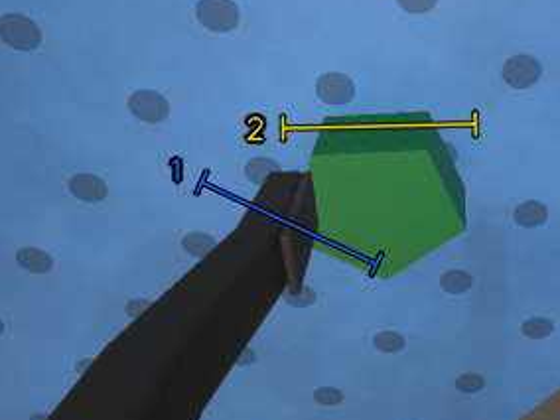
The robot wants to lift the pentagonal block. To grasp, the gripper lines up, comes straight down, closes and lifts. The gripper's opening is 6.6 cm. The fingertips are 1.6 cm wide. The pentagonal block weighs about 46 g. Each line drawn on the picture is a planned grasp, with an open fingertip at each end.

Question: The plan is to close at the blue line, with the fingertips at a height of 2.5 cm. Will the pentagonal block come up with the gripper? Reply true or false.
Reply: false
